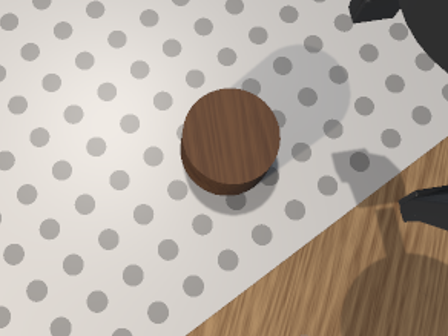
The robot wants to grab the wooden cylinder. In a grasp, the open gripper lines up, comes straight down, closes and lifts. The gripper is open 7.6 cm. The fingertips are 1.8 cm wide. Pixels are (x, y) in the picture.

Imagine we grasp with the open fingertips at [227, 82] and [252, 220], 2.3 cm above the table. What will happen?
It's held firmly, and lifts cleanly.
